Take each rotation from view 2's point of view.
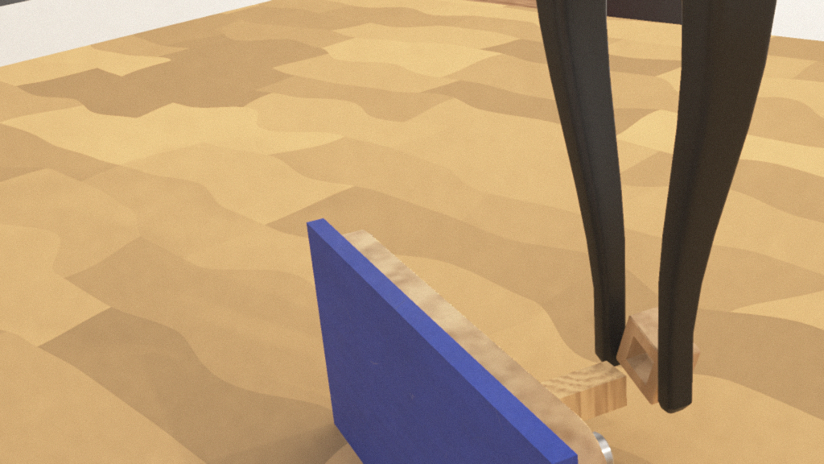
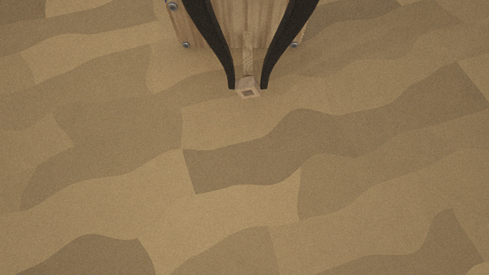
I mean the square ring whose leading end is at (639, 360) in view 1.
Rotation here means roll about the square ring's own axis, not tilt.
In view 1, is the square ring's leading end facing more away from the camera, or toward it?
toward
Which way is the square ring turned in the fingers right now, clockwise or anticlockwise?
anticlockwise
